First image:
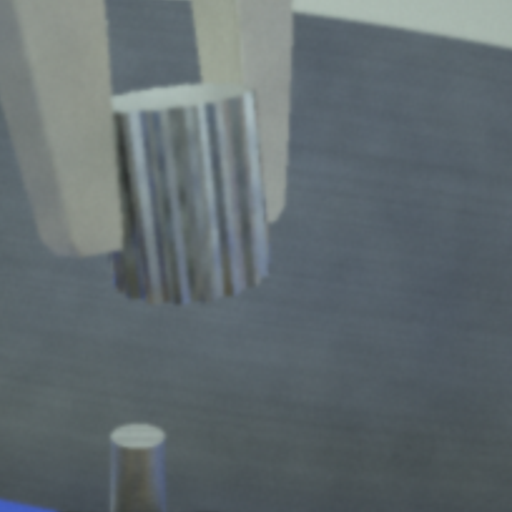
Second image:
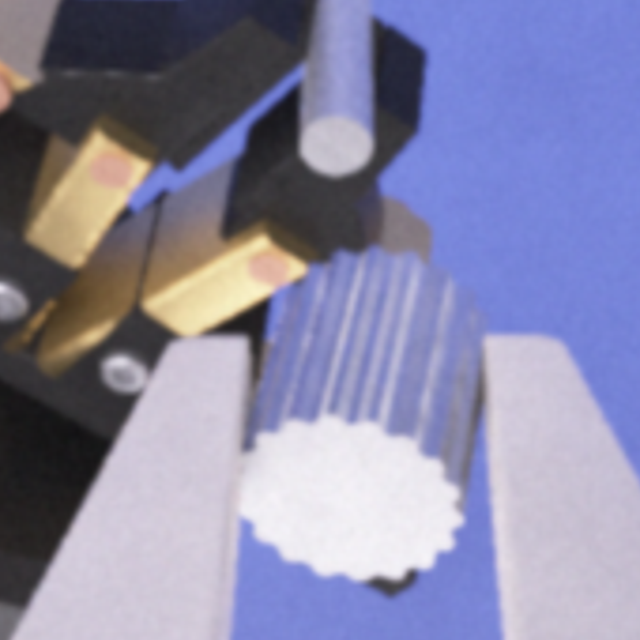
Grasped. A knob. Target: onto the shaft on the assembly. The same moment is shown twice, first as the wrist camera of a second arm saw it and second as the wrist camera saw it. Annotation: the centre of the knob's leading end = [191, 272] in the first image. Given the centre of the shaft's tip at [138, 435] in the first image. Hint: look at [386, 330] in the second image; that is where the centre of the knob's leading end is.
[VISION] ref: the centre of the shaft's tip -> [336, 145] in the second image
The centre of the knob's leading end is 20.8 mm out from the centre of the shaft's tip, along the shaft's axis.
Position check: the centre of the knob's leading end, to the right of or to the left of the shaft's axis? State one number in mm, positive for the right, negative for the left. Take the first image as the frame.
6.1

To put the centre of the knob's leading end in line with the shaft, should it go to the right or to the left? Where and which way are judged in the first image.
left

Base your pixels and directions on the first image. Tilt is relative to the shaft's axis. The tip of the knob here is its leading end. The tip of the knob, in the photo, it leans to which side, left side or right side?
right

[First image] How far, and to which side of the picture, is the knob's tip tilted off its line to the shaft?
7.0° to the right

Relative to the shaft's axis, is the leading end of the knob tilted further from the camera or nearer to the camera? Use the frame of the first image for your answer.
further
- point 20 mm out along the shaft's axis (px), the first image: [138, 278]
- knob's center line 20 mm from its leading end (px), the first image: [171, 98]
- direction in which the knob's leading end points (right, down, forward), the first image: [0.13, 0.95, 0.28]
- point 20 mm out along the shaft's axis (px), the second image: [334, 286]
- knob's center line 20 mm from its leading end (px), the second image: [346, 499]
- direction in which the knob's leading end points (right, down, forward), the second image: [0.21, -0.65, 0.73]
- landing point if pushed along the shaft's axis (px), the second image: [384, 181]
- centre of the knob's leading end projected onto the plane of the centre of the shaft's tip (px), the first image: [187, 436]

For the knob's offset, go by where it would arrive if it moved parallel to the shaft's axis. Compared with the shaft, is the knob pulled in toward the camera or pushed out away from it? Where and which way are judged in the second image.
Pushed out
